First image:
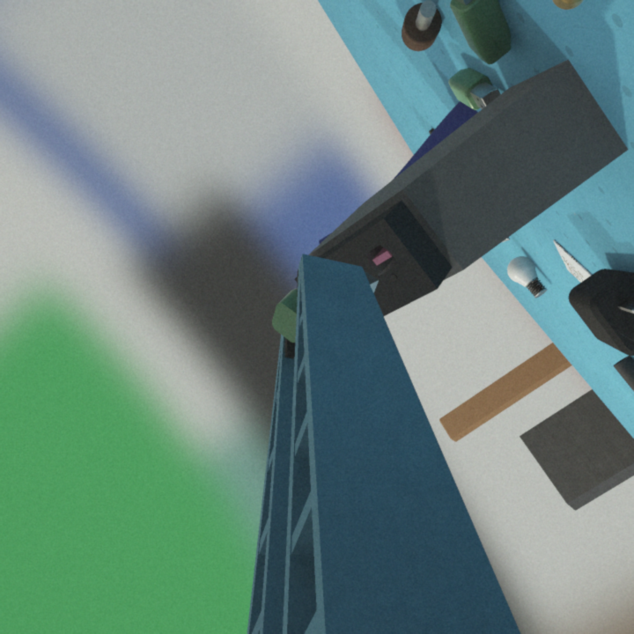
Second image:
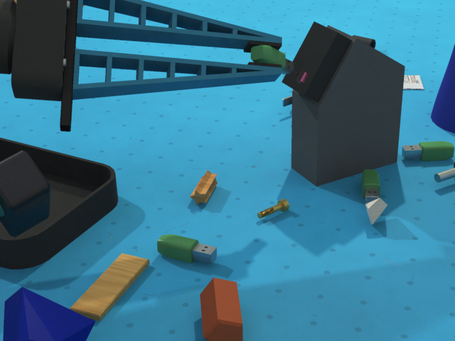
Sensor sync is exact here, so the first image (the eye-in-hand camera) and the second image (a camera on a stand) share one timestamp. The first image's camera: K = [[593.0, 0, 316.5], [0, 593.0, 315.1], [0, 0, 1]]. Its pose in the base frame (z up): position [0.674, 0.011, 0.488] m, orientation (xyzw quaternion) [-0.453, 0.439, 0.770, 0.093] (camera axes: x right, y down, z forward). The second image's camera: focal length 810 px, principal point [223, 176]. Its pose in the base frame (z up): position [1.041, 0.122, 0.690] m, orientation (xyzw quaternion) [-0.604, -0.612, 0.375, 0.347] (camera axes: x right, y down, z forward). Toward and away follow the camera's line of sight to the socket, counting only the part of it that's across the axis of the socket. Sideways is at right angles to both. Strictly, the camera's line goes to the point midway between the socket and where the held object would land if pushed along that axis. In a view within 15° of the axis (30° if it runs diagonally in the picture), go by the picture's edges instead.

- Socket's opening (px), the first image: [380, 259]
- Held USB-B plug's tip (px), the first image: [365, 284]
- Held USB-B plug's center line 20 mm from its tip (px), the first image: [322, 305]
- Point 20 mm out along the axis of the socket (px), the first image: [351, 293]
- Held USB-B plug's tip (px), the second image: [288, 67]
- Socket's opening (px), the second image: [302, 76]
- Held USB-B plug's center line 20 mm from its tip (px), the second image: [270, 59]
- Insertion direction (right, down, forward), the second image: [0.75, 0.28, 0.60]
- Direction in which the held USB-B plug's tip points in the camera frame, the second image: [0.61, 0.15, 0.78]
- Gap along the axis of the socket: 11.8 mm
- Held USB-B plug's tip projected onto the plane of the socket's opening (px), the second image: [302, 74]
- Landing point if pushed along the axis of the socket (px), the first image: [381, 265]
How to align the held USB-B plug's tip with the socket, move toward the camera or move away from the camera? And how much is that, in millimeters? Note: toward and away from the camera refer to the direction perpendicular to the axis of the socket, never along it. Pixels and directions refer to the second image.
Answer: 1.6 mm toward
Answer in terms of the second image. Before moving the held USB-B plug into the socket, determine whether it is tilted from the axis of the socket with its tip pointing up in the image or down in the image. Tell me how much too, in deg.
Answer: 1° up
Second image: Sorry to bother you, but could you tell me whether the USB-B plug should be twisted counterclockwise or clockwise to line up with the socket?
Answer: Clockwise
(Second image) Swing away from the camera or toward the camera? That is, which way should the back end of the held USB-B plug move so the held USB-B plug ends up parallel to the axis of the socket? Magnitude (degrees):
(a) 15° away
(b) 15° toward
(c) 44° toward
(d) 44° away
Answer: a
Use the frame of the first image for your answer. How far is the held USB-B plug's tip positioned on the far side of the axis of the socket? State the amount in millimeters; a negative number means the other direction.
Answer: +1.5
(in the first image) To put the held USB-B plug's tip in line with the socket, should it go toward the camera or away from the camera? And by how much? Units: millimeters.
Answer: 1.5 mm toward
